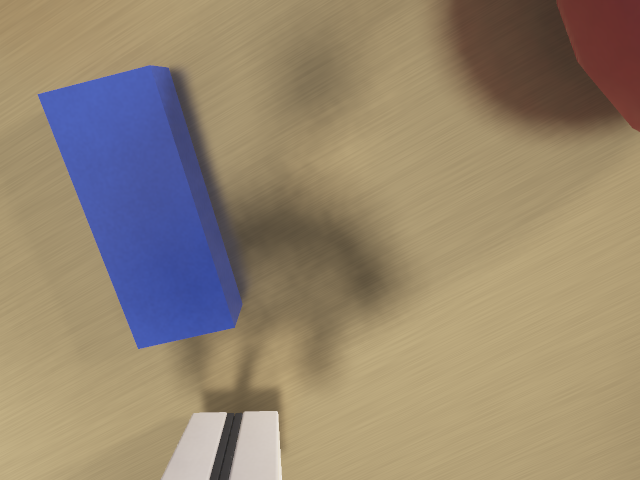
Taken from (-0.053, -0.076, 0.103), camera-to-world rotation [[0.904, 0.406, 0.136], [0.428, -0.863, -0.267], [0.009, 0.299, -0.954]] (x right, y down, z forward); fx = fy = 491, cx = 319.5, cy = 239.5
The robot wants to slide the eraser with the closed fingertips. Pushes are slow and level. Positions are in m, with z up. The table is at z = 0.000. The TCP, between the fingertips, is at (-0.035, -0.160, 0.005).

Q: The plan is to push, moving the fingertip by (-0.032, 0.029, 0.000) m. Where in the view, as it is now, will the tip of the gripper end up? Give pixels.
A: (151, 294)

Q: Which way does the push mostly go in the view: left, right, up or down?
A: up

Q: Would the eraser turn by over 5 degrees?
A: Yes
